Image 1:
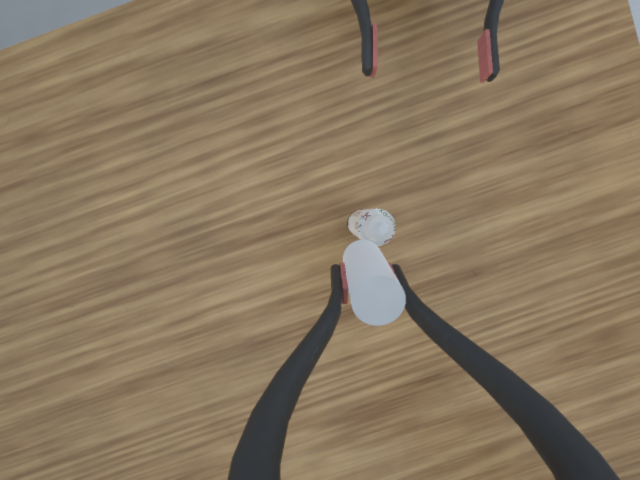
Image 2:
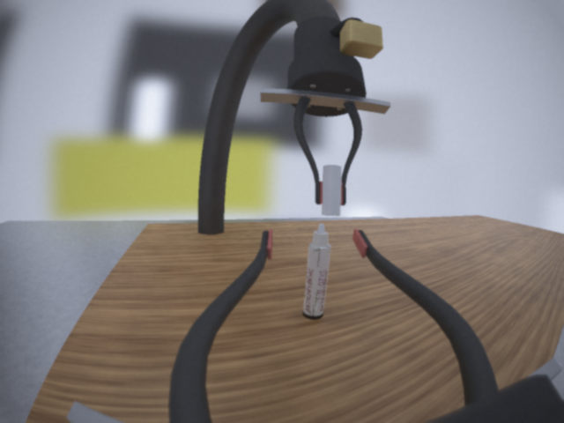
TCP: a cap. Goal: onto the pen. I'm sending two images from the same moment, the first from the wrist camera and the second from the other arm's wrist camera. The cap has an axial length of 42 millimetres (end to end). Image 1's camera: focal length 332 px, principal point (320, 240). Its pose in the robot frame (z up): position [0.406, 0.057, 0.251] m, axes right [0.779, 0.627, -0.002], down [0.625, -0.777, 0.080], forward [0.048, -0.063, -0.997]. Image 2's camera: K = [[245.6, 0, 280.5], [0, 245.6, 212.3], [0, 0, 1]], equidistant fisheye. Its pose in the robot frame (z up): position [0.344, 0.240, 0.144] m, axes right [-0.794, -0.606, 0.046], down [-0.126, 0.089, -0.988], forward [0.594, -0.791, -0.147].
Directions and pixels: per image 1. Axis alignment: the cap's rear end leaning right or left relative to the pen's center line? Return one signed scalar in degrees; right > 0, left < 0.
0

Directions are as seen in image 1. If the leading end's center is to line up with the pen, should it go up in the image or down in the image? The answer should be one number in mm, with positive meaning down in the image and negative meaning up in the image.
-11.8

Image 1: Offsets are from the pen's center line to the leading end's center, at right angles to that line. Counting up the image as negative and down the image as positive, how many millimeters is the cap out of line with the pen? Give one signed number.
+11.8 mm

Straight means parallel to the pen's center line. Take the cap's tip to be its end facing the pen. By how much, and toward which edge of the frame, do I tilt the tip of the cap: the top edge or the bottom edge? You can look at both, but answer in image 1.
10° toward the bottom edge

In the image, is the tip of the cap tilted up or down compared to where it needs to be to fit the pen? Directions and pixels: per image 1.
up

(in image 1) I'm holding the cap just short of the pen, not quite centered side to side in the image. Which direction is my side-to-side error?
Leftward.

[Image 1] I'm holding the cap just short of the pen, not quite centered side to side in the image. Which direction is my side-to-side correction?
Rightward.
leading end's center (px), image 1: (362, 258)
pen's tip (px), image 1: (383, 229)
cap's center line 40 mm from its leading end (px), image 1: (377, 298)
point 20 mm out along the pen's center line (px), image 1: (393, 231)
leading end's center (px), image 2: (330, 215)
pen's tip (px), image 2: (321, 224)
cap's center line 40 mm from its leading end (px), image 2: (332, 168)
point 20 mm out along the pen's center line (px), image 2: (323, 199)
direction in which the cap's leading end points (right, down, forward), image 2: [-0.05, 1.00, -0.03]
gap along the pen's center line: 5.8 mm
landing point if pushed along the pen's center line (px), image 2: (330, 222)
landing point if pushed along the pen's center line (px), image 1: (360, 256)
